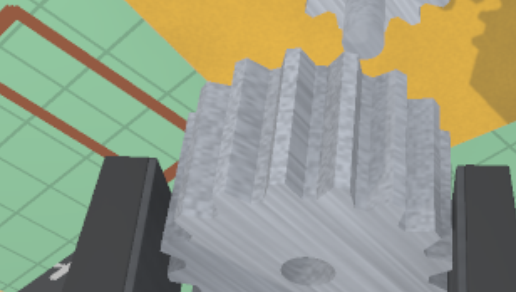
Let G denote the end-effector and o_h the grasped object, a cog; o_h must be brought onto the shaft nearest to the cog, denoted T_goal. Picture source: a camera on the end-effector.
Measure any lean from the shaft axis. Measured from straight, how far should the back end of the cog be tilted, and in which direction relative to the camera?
4°, toward the camera
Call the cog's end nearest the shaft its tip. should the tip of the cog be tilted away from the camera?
yes
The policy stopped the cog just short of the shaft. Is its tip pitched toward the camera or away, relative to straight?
Its tip is pitched toward the camera.
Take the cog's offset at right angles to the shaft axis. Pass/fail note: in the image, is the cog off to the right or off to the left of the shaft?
Off to the left
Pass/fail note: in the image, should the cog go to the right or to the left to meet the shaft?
To the right
